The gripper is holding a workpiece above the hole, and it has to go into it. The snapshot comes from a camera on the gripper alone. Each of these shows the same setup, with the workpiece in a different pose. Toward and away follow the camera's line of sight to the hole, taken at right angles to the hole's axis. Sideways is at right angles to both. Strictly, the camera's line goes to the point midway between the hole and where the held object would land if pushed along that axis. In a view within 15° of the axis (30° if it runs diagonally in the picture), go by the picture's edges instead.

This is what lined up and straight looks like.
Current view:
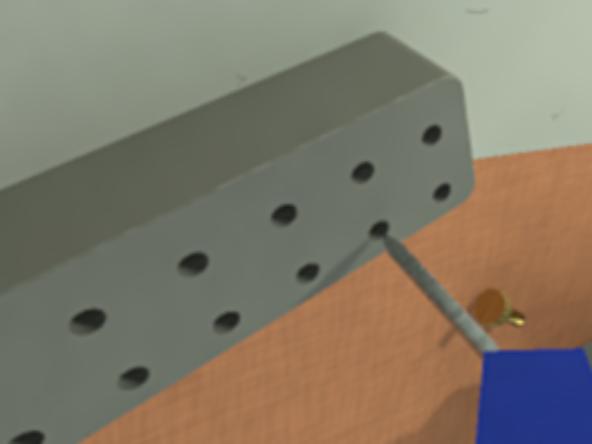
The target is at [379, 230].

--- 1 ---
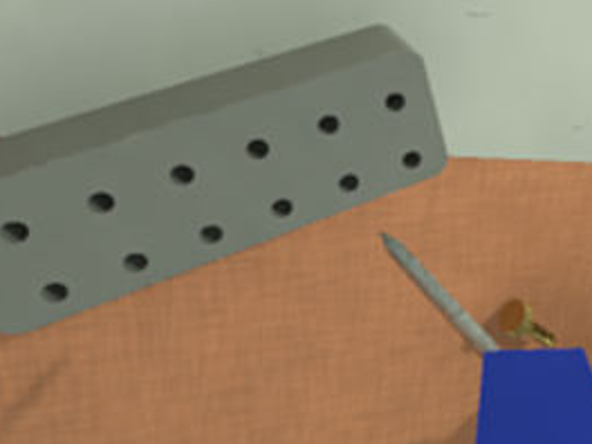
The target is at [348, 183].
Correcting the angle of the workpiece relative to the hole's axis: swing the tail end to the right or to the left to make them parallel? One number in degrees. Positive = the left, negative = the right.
+14

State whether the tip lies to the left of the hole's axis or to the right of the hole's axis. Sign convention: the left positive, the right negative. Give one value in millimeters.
-3

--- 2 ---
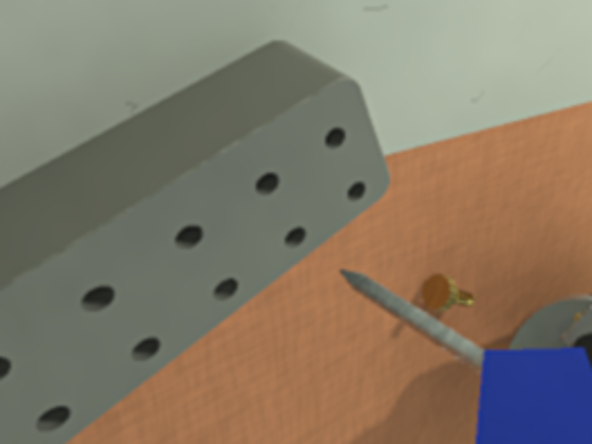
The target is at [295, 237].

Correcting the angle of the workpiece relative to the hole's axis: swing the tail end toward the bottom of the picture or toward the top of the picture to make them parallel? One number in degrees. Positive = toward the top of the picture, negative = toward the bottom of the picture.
-7

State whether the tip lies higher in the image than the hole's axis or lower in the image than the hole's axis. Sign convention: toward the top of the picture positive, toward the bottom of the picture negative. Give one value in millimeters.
+2

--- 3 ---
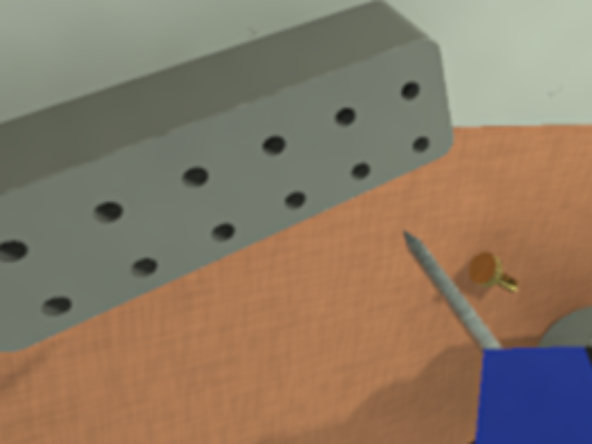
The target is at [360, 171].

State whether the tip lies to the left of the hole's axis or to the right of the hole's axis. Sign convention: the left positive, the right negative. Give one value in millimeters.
0

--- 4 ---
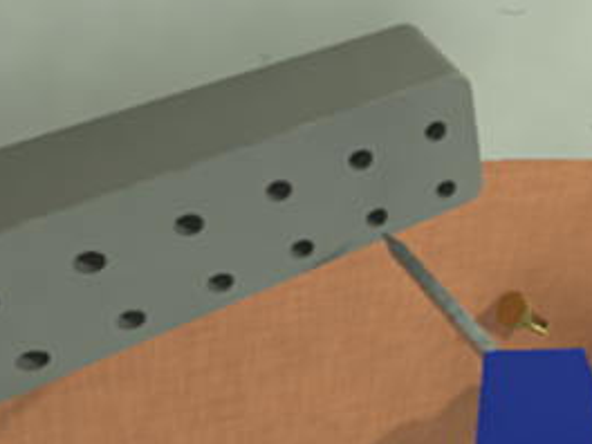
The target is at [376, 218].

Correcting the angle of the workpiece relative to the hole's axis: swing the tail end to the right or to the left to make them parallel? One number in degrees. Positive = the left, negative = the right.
+11

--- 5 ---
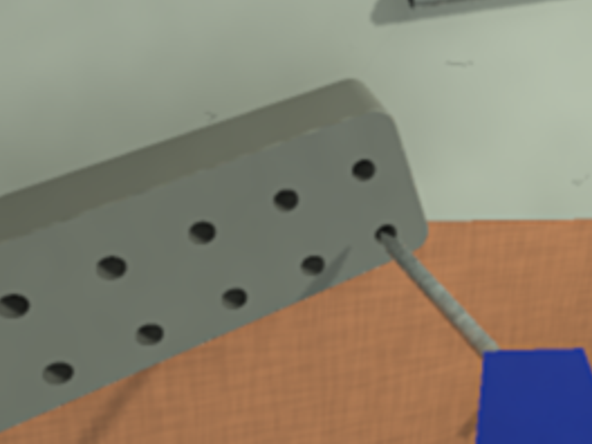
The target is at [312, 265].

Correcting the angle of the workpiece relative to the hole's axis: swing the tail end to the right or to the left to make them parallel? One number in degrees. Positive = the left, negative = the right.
+13

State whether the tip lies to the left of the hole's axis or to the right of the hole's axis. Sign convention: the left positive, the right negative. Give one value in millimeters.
-18

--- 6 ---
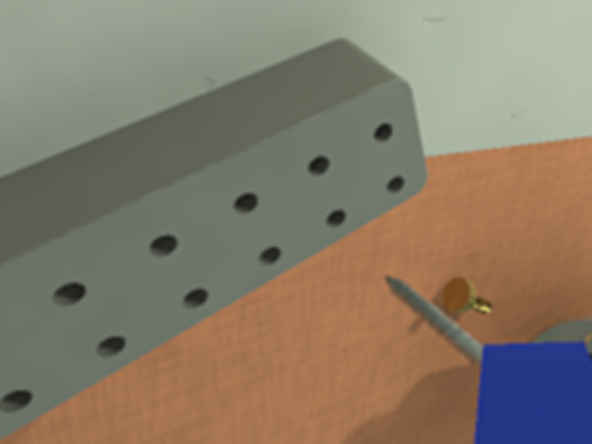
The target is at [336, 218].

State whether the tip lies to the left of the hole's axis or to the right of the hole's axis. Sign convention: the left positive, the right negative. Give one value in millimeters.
0

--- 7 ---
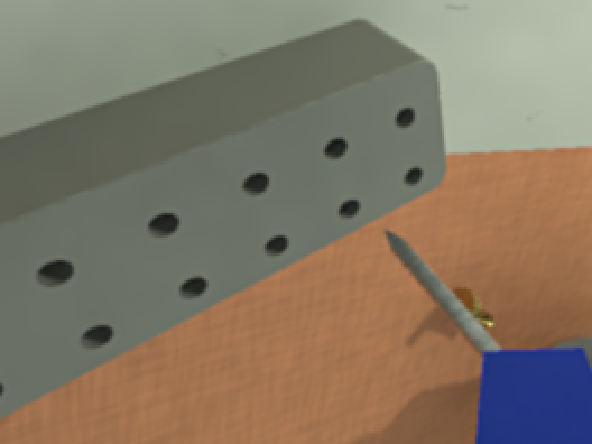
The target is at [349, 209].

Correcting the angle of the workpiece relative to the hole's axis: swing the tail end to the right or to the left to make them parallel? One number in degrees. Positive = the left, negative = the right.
-1

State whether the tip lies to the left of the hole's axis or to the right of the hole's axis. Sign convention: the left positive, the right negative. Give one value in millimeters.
-3
